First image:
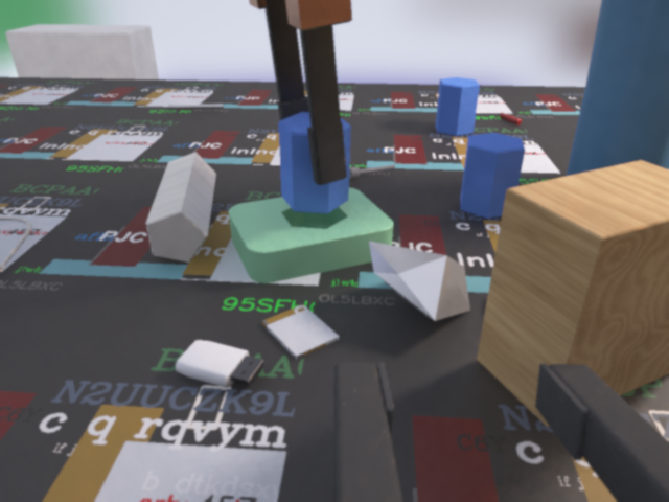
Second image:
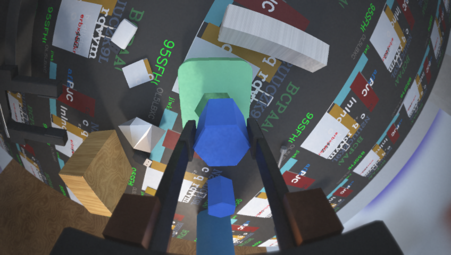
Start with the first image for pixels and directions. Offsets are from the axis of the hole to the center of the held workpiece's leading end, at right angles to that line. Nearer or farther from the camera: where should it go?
nearer
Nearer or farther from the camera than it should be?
farther
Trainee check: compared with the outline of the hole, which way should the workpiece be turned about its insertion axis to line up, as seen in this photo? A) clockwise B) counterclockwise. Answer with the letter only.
A
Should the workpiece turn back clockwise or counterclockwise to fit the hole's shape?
clockwise
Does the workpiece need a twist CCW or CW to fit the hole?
It needs a 3° twist CW.
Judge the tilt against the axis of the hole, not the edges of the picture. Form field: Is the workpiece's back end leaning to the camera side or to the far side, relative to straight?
The back end leans 3° to the camera side.
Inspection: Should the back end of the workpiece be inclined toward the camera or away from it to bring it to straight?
The back end should be inclined 3° away from the camera.
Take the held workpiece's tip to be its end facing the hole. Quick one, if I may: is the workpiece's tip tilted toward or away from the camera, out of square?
Away
